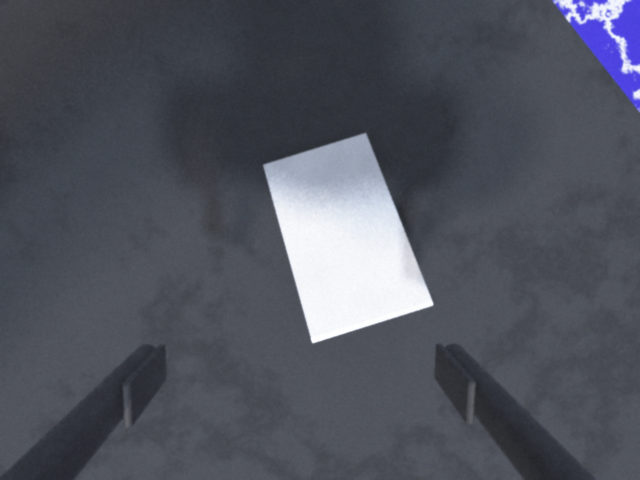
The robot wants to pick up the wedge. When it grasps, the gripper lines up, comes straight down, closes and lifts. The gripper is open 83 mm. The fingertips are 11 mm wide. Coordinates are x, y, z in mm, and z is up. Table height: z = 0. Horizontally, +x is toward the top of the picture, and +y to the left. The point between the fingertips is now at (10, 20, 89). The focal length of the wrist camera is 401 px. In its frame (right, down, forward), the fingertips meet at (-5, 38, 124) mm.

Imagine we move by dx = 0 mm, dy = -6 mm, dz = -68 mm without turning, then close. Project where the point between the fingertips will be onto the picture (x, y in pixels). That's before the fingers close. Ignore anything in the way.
(315, 301)

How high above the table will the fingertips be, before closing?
21 mm

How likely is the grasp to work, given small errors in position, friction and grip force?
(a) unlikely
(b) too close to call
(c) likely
a
